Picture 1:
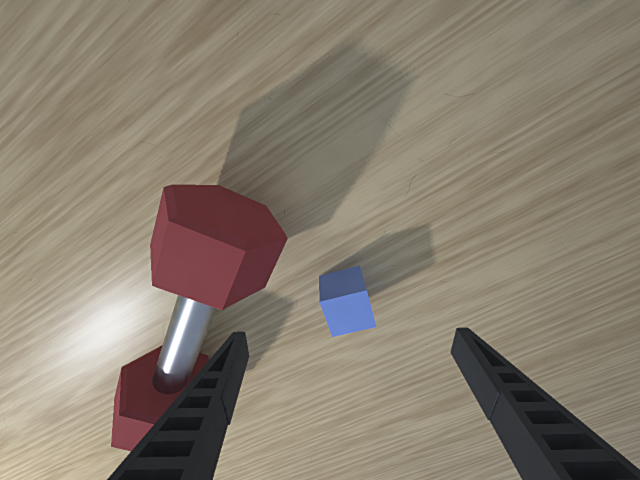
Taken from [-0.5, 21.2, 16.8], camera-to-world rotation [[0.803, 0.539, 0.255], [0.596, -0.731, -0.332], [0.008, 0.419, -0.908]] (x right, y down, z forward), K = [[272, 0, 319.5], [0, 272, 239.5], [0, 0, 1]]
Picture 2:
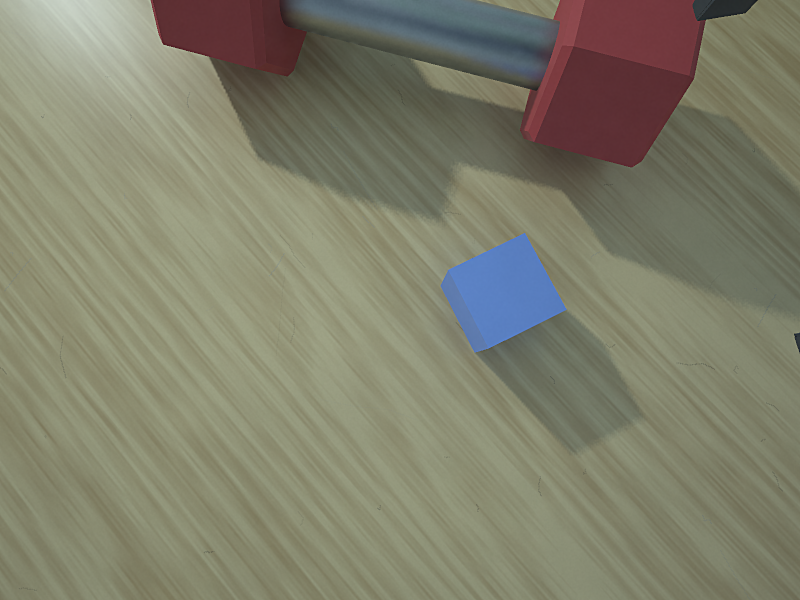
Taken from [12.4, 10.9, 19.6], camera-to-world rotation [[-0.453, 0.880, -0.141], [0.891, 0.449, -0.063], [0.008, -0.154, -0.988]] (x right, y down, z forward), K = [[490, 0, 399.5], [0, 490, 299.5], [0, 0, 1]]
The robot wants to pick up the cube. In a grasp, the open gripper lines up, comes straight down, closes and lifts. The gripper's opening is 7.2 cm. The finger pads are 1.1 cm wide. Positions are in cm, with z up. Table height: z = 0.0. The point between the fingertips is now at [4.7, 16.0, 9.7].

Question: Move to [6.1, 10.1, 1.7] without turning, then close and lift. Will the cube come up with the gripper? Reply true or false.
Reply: false

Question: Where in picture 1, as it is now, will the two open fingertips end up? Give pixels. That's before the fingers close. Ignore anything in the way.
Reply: [248, 316] and [350, 314]

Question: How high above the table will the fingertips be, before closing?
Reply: 1.7 cm

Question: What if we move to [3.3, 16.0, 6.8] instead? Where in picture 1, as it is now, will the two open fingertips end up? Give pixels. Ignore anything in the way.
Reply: [235, 279] and [401, 276]

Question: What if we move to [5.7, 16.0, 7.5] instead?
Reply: [279, 315] and [446, 312]
